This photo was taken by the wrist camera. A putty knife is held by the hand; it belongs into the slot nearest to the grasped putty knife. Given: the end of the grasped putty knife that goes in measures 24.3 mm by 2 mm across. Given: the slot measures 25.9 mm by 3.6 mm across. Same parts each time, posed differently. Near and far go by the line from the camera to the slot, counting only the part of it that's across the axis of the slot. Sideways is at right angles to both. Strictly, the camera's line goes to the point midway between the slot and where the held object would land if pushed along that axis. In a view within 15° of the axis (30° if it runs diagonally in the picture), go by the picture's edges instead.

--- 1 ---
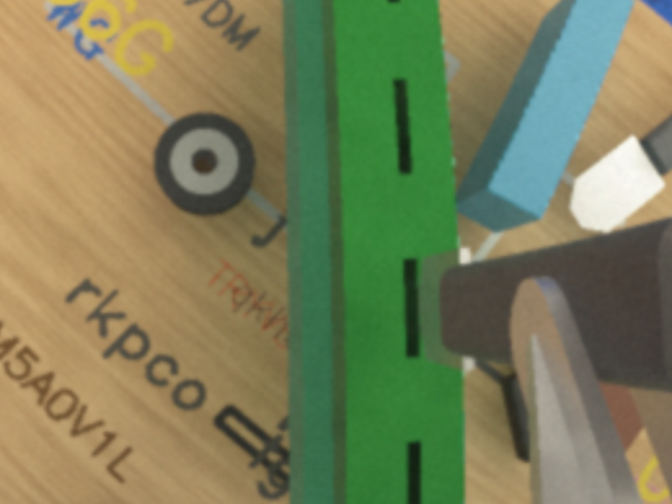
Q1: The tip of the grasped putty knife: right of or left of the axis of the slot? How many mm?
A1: 0 mm

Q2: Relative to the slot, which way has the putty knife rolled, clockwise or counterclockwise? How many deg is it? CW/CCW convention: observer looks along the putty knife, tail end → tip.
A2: 0°

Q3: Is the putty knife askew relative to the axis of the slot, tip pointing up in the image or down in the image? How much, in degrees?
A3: 0°

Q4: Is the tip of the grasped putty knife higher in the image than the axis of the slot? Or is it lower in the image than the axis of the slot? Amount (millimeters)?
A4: 0 mm

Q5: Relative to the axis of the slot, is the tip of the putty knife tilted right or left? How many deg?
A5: 0°

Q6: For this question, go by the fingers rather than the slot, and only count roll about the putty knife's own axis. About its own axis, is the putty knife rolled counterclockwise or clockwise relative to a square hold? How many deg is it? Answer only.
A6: 0°

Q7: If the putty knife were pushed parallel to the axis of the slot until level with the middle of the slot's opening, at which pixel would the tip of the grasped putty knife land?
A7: [411, 308]

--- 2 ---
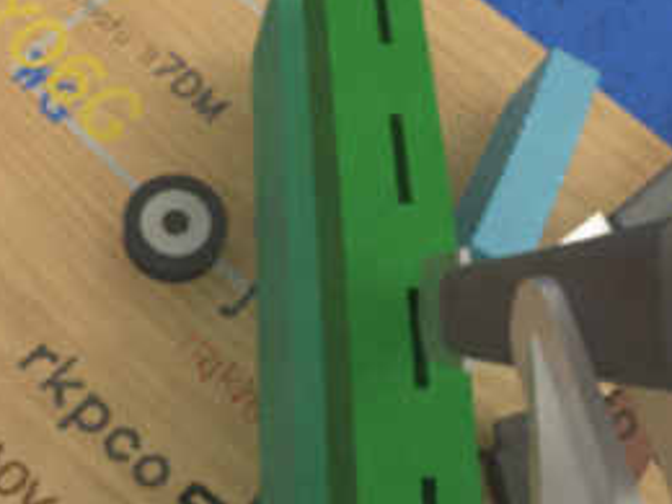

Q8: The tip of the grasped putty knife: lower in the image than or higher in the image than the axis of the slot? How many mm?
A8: Higher, 6 mm

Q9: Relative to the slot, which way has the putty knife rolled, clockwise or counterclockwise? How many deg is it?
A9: 0°

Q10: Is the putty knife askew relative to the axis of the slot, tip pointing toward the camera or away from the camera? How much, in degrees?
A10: Away, 12°

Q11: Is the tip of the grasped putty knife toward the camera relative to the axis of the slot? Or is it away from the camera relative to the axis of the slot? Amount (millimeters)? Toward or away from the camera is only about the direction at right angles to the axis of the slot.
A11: Away, 3 mm

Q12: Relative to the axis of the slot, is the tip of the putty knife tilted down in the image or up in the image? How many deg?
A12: Up, 8°

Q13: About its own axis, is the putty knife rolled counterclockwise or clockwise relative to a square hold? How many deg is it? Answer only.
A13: 0°

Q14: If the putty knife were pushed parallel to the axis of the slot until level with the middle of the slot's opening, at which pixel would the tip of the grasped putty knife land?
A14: [415, 312]

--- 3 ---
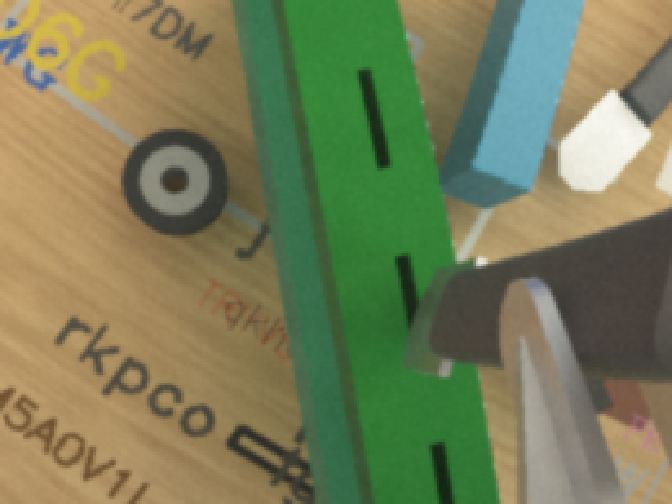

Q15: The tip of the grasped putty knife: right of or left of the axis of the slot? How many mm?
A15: Right, 1 mm

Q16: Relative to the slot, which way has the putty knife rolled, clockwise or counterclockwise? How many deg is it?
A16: Clockwise, 31°

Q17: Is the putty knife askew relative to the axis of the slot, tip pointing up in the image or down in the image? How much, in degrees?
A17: Down, 2°

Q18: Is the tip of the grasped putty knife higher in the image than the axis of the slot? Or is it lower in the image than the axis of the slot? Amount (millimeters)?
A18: Lower, 3 mm

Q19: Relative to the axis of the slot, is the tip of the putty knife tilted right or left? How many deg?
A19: Left, 1°

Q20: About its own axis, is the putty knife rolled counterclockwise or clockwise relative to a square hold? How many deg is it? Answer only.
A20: Clockwise, 22°

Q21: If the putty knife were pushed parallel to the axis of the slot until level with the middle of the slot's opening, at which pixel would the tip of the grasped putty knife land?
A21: [415, 319]

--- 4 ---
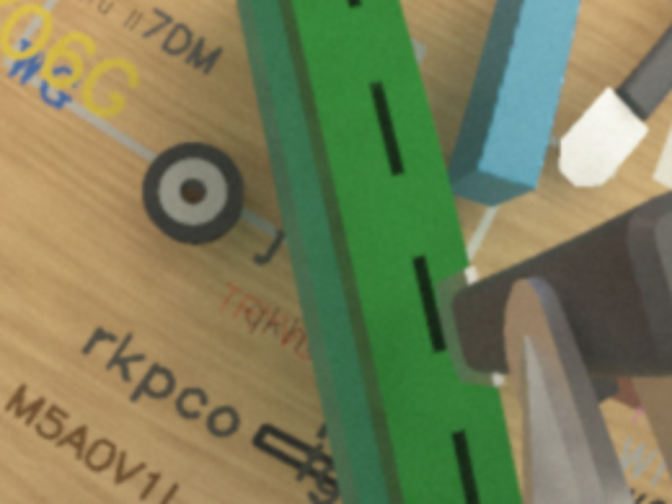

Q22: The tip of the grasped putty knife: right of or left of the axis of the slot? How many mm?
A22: Right, 1 mm

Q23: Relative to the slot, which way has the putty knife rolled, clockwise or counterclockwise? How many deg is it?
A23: 0°

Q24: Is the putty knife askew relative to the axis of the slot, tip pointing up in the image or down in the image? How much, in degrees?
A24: Down, 4°

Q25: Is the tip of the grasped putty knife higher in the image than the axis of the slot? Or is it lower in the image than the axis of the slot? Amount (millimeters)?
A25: Lower, 7 mm

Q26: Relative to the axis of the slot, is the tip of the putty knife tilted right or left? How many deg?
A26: Right, 4°

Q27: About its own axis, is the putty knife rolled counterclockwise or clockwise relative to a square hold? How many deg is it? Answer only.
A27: Counterclockwise, 11°

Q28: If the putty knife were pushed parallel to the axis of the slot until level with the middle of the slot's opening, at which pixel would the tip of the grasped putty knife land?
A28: [433, 331]

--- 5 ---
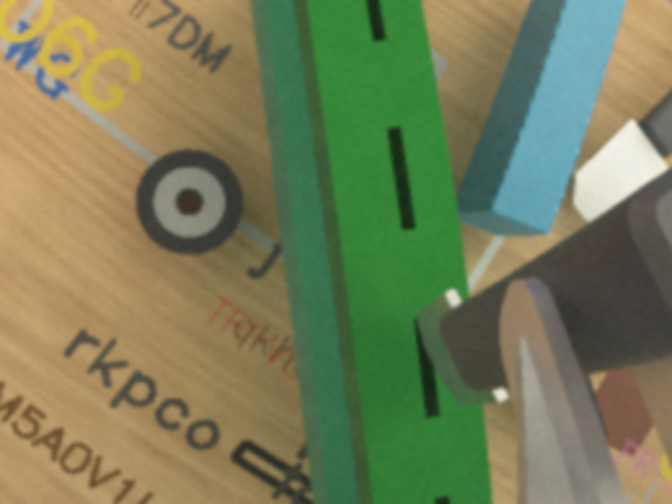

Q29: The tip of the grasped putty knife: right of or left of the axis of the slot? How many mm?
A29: 0 mm

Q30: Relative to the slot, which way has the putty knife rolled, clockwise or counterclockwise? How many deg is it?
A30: Counterclockwise, 15°

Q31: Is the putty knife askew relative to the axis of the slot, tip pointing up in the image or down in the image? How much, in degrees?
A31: Down, 13°

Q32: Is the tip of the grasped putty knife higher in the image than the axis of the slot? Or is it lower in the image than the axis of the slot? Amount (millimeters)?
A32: Higher, 3 mm

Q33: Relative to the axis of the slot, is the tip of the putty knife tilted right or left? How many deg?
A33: Right, 2°

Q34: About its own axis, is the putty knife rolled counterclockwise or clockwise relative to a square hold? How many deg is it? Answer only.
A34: Counterclockwise, 21°

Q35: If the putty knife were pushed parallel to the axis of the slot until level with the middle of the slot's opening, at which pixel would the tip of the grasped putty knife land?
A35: [429, 357]

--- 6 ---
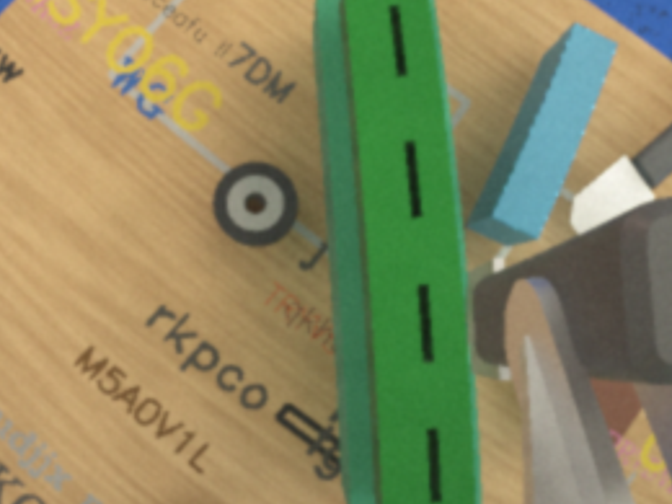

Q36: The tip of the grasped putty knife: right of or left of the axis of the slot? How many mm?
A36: 0 mm

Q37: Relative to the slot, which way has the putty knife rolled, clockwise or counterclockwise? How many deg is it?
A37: Clockwise, 2°

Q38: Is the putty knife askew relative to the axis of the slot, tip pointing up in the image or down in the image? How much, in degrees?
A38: Down, 4°

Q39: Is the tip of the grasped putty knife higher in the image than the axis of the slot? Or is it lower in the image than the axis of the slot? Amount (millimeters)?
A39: Higher, 3 mm

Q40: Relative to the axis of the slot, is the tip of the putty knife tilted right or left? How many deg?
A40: Right, 3°

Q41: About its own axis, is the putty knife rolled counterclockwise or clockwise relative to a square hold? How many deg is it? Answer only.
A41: 0°

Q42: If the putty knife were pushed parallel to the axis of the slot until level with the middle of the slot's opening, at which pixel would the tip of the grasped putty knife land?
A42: [425, 315]

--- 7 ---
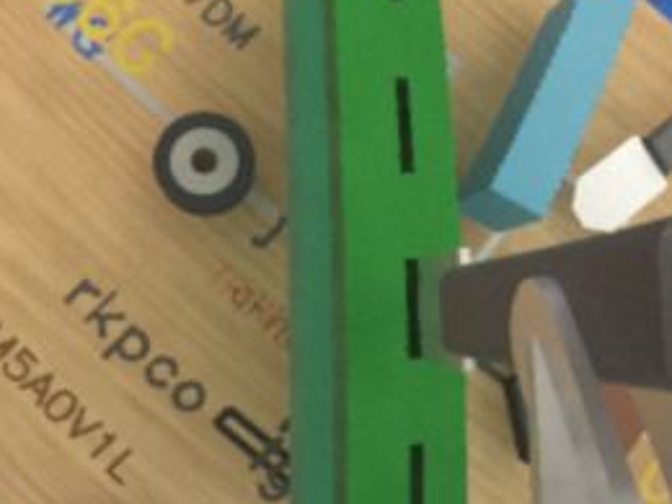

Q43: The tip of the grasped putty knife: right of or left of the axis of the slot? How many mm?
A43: 0 mm

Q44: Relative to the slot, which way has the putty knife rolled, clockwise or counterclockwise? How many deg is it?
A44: 0°

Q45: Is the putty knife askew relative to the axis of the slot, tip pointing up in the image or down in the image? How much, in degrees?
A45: 0°

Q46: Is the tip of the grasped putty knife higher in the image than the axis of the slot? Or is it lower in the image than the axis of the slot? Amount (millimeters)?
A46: 0 mm

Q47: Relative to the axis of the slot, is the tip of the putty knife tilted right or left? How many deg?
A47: 0°

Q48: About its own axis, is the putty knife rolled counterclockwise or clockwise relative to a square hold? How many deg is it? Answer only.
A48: 0°

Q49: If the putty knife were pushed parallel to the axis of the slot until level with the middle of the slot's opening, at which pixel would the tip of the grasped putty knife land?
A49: [413, 309]
